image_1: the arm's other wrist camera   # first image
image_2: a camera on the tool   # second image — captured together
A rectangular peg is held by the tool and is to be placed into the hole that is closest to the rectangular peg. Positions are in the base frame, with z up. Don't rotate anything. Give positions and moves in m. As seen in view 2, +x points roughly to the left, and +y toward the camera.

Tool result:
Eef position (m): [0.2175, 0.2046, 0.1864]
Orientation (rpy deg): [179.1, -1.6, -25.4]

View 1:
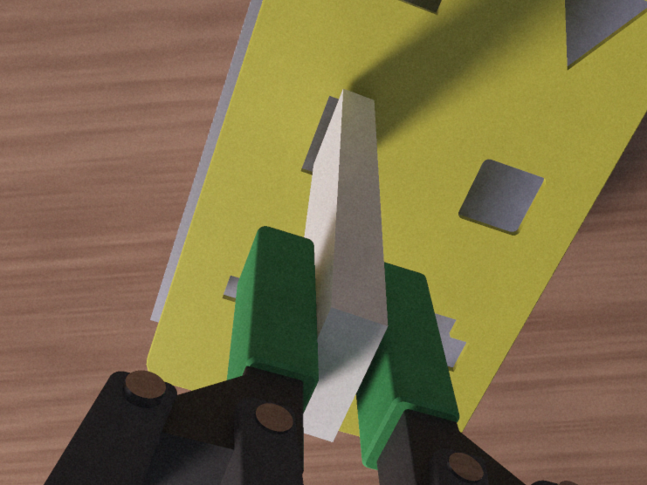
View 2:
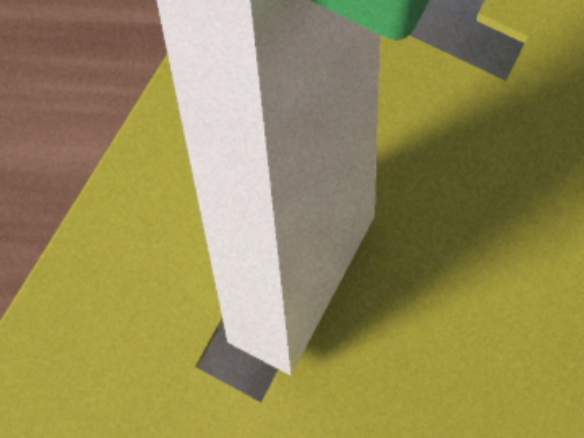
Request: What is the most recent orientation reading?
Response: [179.1, -1.6, -25.4]
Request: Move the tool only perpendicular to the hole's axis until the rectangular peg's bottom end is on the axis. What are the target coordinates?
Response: [0.2210, 0.2069, 0.1864]
